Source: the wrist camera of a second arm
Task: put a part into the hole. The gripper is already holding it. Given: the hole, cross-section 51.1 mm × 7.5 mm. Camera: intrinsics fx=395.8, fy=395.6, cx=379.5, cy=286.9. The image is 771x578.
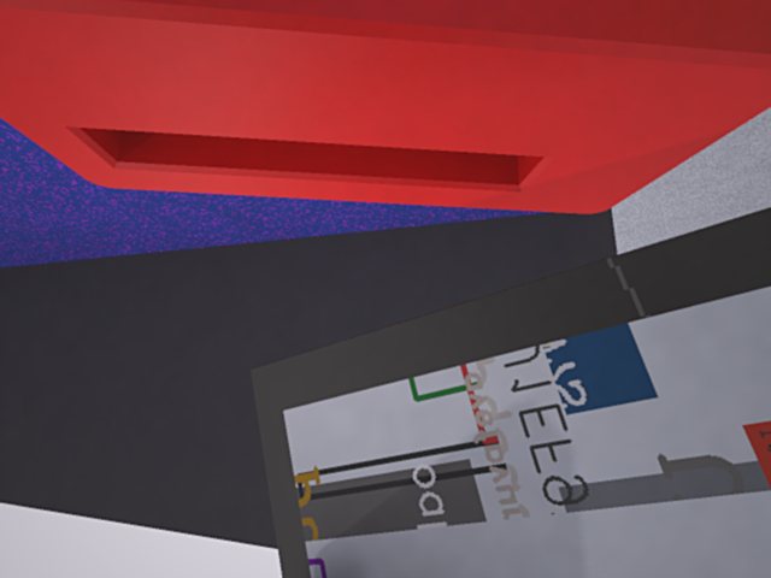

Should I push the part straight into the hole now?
No. Tilt the part's tail end 15° left and 2° to the far side, pivoting on its leading end. Twist it 28° clockwise, as seen from its tail end. Shift the part 17 mm left and 7 mm to the far side. Then guide it straight in.
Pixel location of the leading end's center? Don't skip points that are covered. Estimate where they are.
(488, 301)
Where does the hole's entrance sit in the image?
(322, 163)
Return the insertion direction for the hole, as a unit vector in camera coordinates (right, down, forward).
[0.03, -0.98, 0.21]
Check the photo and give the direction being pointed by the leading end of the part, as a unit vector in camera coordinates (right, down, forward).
[-0.23, -0.94, 0.25]
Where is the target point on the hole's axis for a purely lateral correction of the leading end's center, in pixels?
(312, 308)
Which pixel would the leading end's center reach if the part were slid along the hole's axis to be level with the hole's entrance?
(483, 130)
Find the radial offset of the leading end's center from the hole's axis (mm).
19 mm
